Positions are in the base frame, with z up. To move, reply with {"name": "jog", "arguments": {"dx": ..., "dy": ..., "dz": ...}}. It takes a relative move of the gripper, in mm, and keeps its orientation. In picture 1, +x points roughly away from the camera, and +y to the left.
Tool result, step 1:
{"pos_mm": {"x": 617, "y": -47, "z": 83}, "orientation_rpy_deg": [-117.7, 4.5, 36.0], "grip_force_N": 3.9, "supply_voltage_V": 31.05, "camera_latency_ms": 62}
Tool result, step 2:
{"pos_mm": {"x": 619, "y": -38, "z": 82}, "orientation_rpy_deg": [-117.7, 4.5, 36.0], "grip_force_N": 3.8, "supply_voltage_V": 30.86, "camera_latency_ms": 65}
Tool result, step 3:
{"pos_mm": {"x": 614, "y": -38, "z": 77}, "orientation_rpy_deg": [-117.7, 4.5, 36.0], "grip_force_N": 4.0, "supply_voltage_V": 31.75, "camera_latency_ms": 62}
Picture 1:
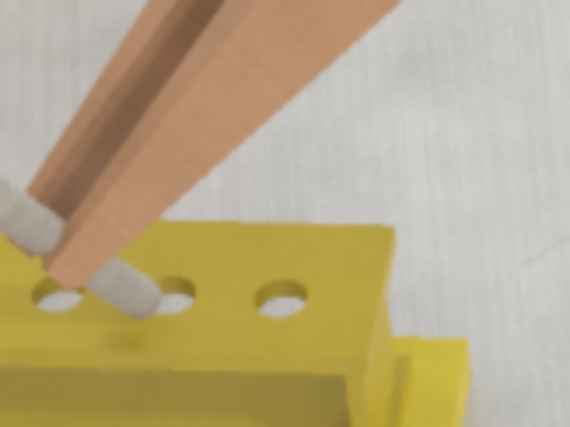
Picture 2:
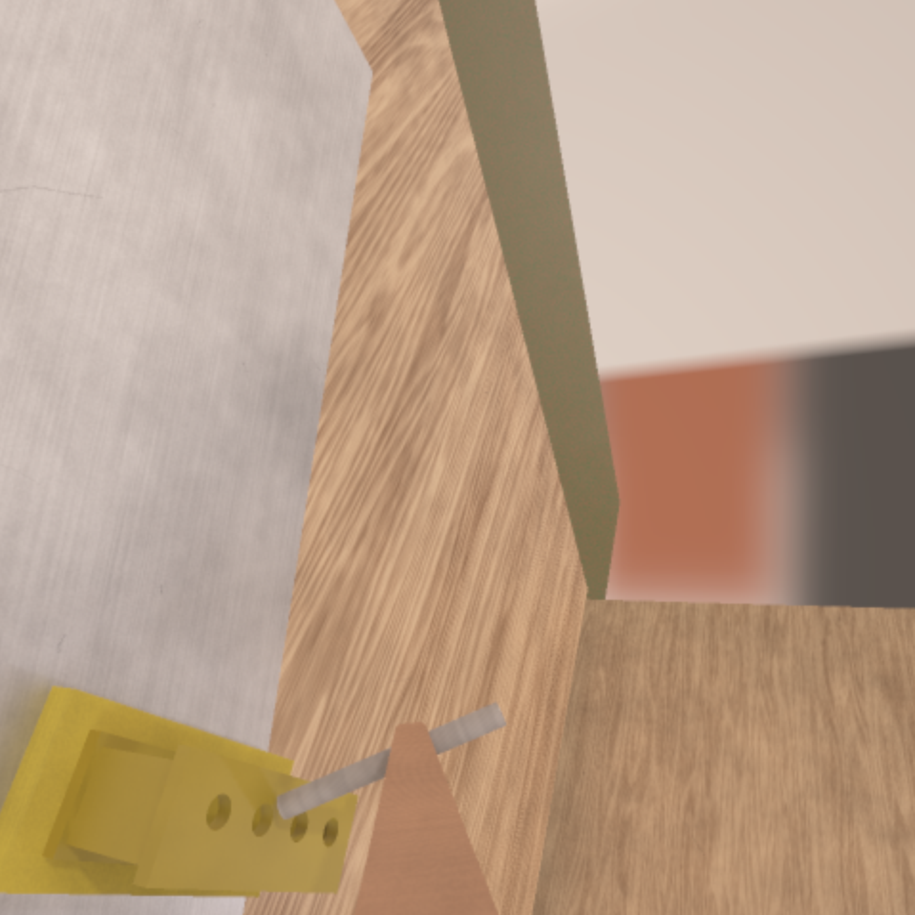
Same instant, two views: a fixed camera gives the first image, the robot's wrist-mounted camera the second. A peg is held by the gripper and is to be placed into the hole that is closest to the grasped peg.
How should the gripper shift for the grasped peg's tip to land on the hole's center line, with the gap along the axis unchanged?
{"name": "jog", "arguments": {"dx": 3, "dy": -4, "dz": 0}}
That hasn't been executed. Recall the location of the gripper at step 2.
{"x": 619, "y": -38, "z": 82}
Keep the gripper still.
{"name": "jog", "arguments": {"dx": 0, "dy": 0, "dz": 0}}
